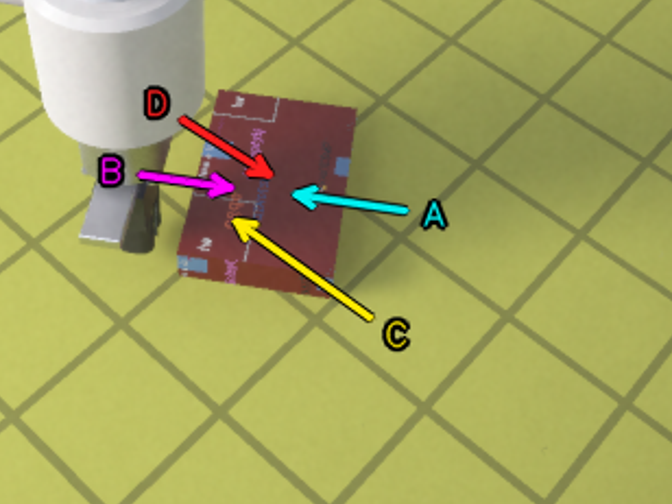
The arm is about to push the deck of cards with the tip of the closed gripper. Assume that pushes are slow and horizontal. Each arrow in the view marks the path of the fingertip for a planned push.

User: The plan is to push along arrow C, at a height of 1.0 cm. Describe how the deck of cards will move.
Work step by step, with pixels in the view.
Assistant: The push goes from (370, 317) to (236, 221).
In the view, it goes mostly left.
The center of mass is at (271, 188).
The push's line passes below the center of mass.
Pushing left, below the center of mass, turns it clockwise.
Answer: It slides, and turns clockwise by about 45° (seen from above).
